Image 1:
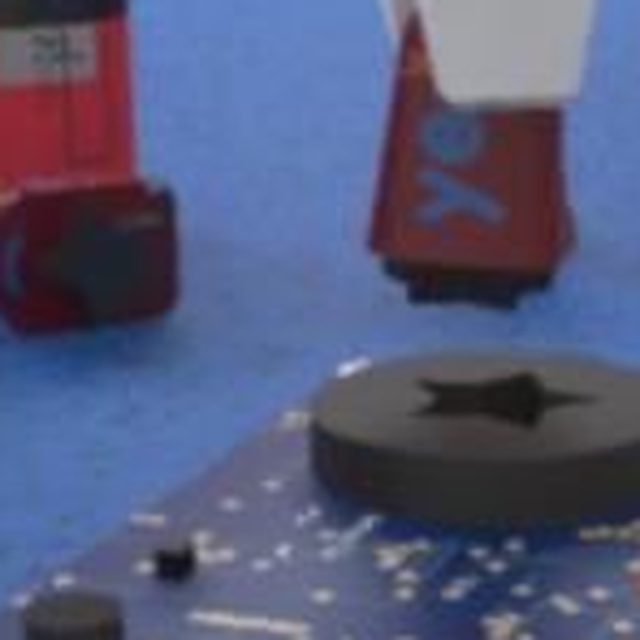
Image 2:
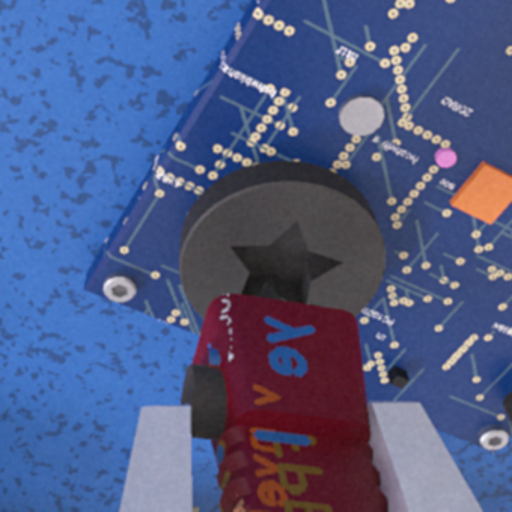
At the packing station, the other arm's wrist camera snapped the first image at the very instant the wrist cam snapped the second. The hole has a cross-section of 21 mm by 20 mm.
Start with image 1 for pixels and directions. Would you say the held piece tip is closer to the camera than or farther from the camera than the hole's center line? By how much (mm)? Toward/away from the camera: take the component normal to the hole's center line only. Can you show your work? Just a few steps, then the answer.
Image 1: leading end at [465, 290], hole at [497, 398]
Image 2: leading end at [269, 322], hole at [282, 269]
Let g be the gap along the axis, d the offset away from image 1's camera, and s the offset to the right in image 1
s ≈ -3.2 mm
In image 1 it looks 10.7 mm out along the axis: 0.96 g + 0.28 d = 10.7
In image 2 it looks -3.8 mm across the axis (right is positive): -0.94 d + 0.35 s = -3.8
Solving: g = 10.3 mm, d = 2.9 mm
Final answer: 2.9 mm farther
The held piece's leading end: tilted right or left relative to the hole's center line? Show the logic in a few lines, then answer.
Leading end at [465, 290]
10 mm back along its center line: [472, 192]
If it were straight, that would be at [465, 191]
The difference has a component of 6.5 px right
At about 10.26 px/mm, that's 6.5 / 10.26 = 0.6 mm
Its back end leans asin(0.6 / 10) = 3° that way, so its leading end points left
Final answer: left
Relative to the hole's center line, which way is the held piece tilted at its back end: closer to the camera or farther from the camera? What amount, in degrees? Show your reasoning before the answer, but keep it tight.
If it were straight, the held piece would be seen about 76° from end-on
It's seen about 75° from end-on
Its back end leans 76 - 75 = 1° closer to the camera, so its leading end points farther from the camera
Final answer: 1° closer
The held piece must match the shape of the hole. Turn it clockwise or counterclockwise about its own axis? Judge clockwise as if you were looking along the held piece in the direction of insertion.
clockwise
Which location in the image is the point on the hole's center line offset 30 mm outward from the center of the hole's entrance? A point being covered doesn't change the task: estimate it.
[499, 97]
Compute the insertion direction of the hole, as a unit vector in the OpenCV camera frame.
[-0.01, 0.93, 0.35]
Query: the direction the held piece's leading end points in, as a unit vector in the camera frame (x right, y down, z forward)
[-0.07, 0.92, 0.38]
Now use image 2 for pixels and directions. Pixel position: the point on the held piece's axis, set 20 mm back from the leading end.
[287, 418]
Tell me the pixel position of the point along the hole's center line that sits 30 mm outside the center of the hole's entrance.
[306, 409]
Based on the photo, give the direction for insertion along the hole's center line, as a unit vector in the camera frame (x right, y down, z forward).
[-0.02, -0.43, 0.90]
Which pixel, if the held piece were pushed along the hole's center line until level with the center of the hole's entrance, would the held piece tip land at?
[263, 280]
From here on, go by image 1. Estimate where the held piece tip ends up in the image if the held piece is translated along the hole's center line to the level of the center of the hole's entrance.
[465, 390]
